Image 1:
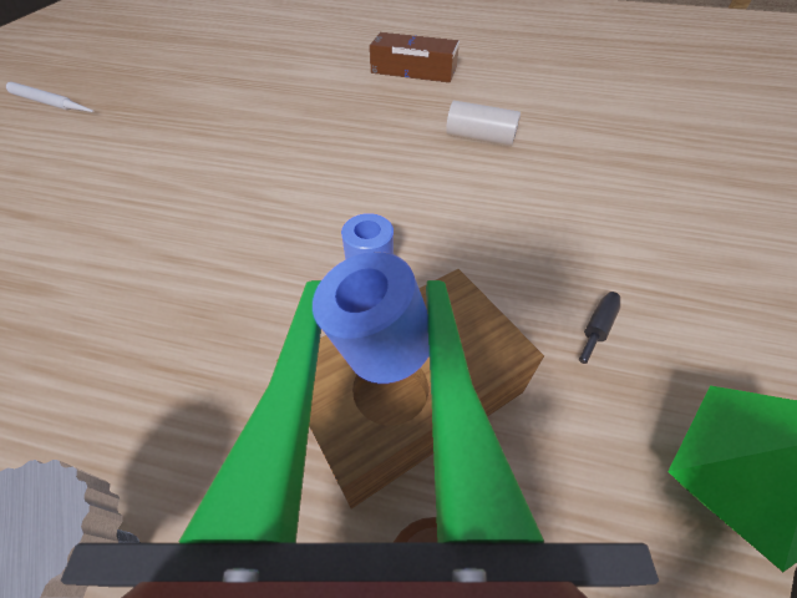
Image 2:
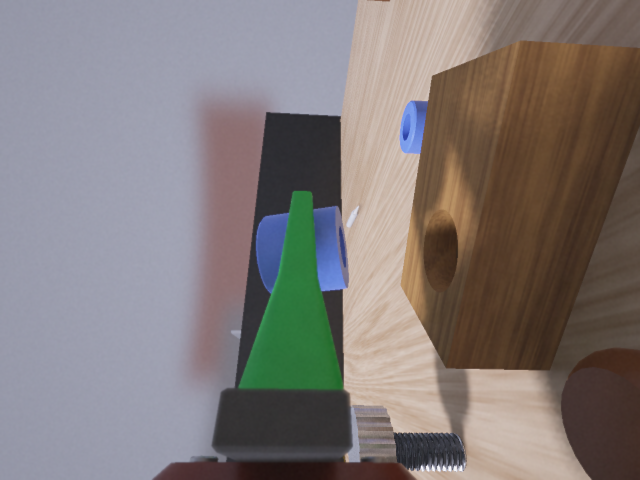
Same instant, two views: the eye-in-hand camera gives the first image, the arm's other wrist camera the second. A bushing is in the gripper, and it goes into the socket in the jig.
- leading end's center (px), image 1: [389, 340]
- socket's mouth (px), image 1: [390, 388]
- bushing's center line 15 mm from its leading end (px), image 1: [373, 312]
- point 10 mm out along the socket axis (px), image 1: [390, 375]
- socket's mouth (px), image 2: [438, 250]
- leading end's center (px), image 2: [342, 246]
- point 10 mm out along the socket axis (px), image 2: [409, 249]
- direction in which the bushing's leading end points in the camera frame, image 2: [0.98, -0.12, -0.17]
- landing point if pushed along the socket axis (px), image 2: [438, 250]
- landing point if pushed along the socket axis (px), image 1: [391, 387]
